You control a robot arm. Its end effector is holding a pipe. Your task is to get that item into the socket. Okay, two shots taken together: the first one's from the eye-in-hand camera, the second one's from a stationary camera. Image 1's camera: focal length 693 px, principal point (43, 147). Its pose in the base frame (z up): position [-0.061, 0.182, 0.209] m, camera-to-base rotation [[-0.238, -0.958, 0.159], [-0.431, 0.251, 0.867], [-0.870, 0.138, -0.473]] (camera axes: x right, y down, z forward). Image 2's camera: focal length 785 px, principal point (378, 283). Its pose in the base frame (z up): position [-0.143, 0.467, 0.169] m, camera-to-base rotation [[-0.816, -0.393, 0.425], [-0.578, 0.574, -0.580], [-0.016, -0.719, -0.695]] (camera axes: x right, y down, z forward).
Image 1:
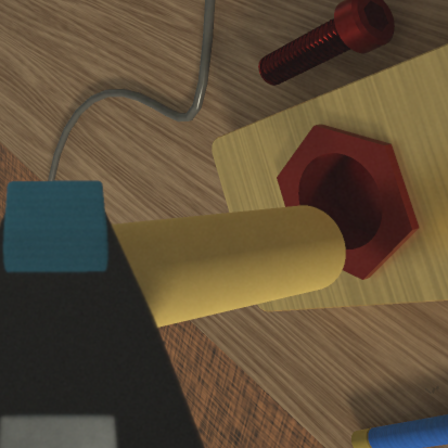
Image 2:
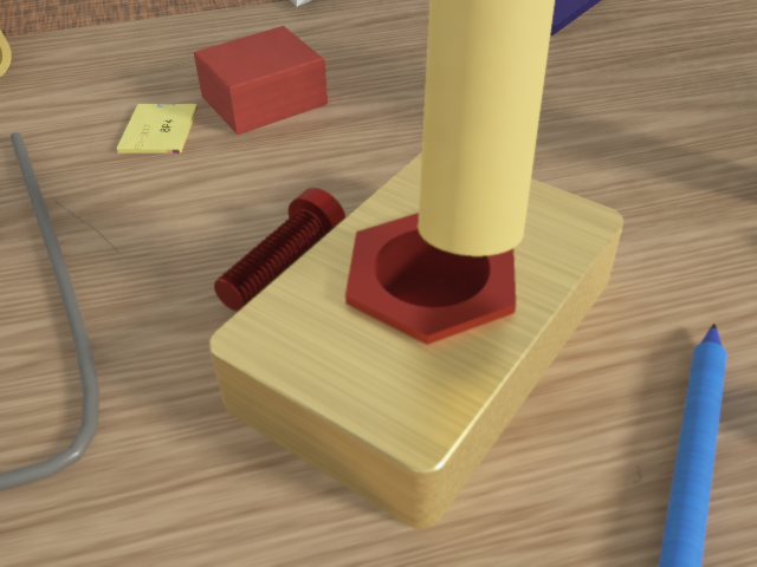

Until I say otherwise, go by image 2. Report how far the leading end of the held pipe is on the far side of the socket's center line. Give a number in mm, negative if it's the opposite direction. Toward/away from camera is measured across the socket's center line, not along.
-6.0
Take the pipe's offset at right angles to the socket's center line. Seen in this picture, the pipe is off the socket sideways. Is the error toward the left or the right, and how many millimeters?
Toward the right, 9.1 mm
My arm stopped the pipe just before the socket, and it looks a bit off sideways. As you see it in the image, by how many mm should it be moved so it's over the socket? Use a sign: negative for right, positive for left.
+9.1 mm
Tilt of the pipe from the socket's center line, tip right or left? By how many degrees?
left, 0.7 degrees
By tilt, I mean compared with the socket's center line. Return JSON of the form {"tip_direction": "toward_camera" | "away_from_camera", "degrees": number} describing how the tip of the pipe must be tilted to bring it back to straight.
{"tip_direction": "away_from_camera", "degrees": 11.6}
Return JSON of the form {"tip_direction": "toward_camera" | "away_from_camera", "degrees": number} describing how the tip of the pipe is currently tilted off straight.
{"tip_direction": "toward_camera", "degrees": 11.6}
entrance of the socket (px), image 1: (337, 201)
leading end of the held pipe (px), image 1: (305, 247)
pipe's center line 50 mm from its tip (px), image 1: (195, 265)
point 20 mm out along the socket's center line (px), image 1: (293, 212)
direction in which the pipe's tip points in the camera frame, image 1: [0.80, -0.01, 0.61]
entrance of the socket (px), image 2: (432, 266)
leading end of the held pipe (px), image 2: (470, 229)
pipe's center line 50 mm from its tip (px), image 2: (489, 17)
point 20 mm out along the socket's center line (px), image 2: (434, 206)
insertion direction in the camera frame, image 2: [0.02, 0.72, 0.70]
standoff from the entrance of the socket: 18.5 mm
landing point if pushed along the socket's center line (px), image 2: (465, 283)
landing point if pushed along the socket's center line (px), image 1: (346, 235)
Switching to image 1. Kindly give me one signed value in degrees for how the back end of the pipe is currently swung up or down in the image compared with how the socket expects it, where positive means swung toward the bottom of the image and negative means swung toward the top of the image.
-4.4°
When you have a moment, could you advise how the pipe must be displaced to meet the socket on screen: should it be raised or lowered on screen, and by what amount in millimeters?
Raised, 10.8 mm
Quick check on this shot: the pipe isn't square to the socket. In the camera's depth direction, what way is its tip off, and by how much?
Away from the camera, 10.8°
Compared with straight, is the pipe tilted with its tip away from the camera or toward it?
It's tilted with its tip away from the camera.
